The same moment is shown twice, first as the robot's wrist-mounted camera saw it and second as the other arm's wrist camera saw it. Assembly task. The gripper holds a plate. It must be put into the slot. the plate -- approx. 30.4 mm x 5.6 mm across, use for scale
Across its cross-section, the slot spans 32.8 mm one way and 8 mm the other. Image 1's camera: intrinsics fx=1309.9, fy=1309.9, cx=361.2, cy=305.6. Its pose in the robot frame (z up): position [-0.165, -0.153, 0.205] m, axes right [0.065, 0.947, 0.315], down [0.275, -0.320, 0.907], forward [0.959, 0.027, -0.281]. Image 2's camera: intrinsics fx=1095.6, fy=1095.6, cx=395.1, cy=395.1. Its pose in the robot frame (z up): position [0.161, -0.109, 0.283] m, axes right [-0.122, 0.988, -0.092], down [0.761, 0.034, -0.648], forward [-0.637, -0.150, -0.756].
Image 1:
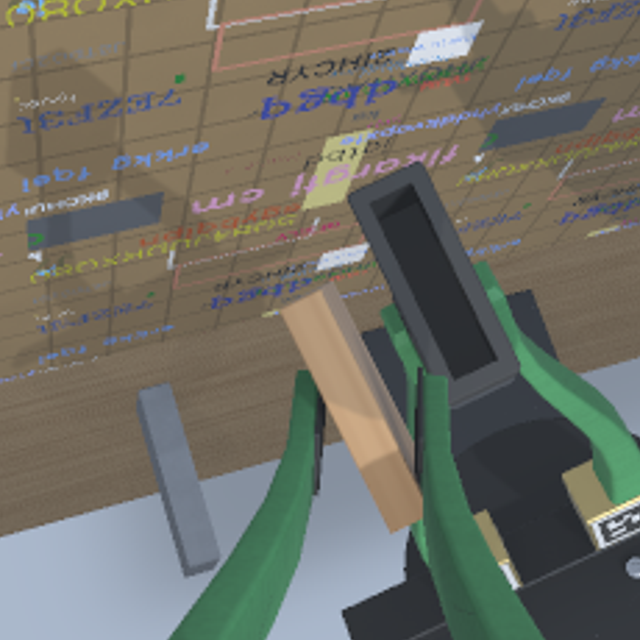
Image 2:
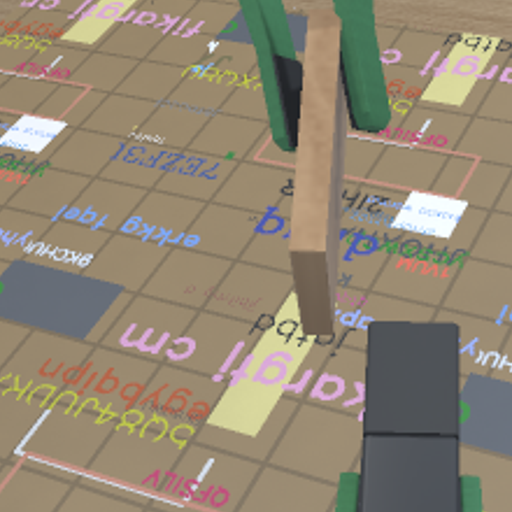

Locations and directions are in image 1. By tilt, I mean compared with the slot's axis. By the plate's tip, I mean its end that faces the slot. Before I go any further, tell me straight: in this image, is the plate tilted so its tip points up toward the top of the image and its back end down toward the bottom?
Yes

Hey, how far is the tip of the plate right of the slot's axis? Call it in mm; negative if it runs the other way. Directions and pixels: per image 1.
-11.1

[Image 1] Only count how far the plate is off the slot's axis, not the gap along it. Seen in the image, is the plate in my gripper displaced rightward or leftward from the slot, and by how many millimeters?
Leftward, 11.1 mm

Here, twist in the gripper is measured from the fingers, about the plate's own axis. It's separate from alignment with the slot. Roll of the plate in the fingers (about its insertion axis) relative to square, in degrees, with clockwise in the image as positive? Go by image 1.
-29°

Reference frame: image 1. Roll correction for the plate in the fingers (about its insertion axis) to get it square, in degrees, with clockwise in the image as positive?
29°

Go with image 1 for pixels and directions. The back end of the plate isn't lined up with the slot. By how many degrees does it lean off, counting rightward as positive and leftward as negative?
+4°

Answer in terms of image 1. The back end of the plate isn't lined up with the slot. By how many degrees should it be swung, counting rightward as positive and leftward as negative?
-4°

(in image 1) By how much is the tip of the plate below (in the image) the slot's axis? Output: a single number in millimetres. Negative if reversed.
+16.1

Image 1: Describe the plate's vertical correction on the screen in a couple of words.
Move it up
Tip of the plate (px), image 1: (360, 375)
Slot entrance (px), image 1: (432, 280)
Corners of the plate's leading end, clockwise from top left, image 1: (300, 296), (332, 280), (419, 454), (387, 470)
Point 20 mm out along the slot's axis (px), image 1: (428, 264)
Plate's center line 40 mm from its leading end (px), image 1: (356, 405)
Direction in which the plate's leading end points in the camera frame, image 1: [0.01, -0.04, 1.00]
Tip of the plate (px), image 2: (312, 296)
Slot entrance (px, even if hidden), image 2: (412, 386)
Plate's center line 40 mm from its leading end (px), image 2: (327, 98)
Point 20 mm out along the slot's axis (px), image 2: (414, 291)
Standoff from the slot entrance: 11.0 mm
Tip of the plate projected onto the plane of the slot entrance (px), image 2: (308, 352)
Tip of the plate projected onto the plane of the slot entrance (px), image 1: (366, 378)

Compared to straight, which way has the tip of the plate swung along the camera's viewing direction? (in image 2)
Away from the camera

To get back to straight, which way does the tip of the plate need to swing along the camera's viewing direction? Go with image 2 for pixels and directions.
Toward the camera
